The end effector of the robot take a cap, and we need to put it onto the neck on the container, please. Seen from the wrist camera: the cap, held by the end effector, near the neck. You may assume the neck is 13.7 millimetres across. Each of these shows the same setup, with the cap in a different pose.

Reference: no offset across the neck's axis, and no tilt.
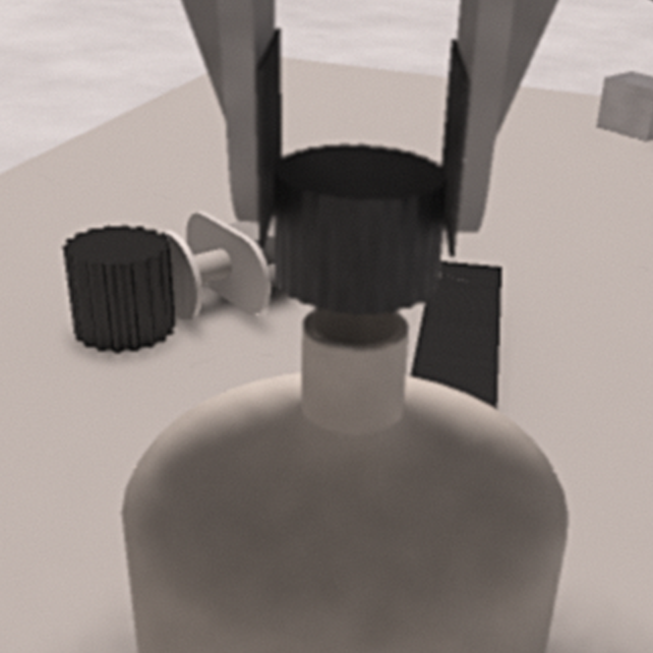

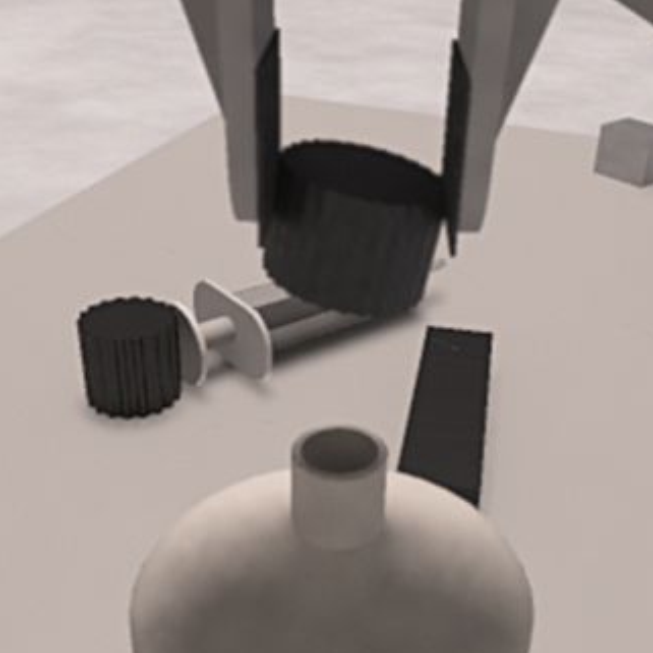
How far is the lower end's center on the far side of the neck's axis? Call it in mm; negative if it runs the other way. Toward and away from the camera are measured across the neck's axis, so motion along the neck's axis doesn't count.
-2.9
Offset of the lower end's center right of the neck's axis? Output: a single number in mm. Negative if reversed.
-0.2
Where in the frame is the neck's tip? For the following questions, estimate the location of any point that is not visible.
[339, 449]
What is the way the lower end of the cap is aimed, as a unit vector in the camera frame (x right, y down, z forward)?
[-0.23, 0.85, 0.48]

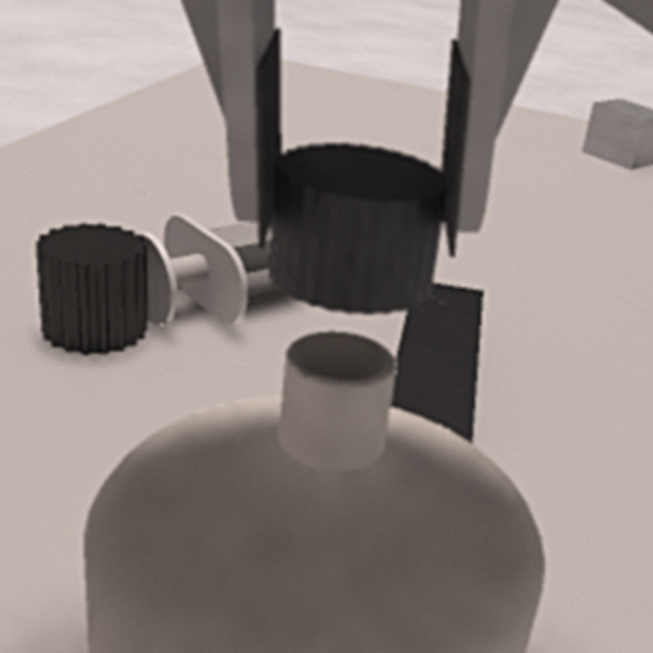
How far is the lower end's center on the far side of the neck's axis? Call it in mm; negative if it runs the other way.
5.5
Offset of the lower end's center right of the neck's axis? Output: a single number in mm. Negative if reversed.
0.1
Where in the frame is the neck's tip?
[341, 356]
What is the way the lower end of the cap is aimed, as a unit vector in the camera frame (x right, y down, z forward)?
[-0.14, 0.86, 0.49]

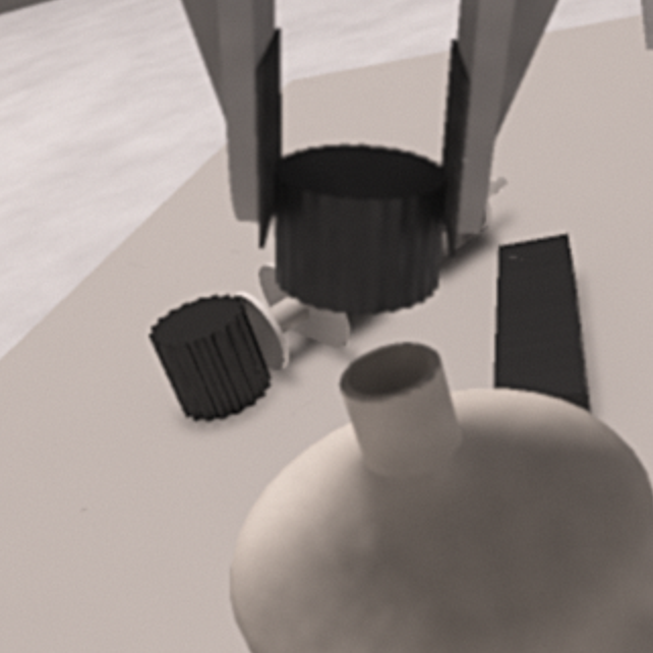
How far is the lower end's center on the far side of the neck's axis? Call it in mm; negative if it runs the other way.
1.8
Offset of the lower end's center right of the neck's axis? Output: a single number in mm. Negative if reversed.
-0.4
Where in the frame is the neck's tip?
[389, 369]
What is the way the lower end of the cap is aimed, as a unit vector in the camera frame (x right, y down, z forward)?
[-0.06, 0.87, 0.50]
